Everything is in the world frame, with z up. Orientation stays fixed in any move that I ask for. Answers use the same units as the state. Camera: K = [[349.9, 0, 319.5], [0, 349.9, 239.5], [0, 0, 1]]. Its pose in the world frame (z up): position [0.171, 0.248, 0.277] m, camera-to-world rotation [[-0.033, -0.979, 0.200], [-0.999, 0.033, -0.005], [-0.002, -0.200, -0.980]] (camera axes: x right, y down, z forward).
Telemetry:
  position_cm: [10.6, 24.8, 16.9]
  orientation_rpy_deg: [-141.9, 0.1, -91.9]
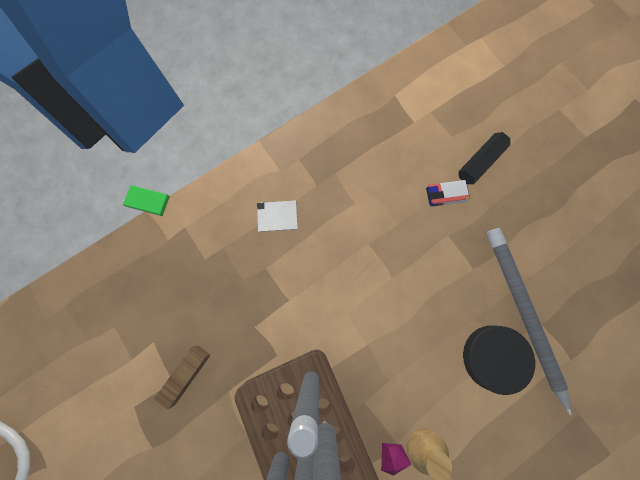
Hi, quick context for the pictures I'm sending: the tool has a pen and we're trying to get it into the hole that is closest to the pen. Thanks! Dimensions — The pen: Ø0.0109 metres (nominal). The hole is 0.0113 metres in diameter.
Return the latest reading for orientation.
[-141.9, 0.1, -91.9]
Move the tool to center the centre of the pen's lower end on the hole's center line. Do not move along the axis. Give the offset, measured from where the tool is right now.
[0.0, 0.1, 0.0]
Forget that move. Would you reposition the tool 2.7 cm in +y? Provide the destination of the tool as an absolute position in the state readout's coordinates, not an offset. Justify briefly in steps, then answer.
Now at [10.6, 24.8, 16.9]
Move by [0.0, 2.7, 0.0]
x: 10.6 + 0.0 = 10.6
y: 24.8 + 2.7 = 27.5
z: 16.9 + 0.0 = 16.9
Answer: [10.6, 27.5, 16.9]
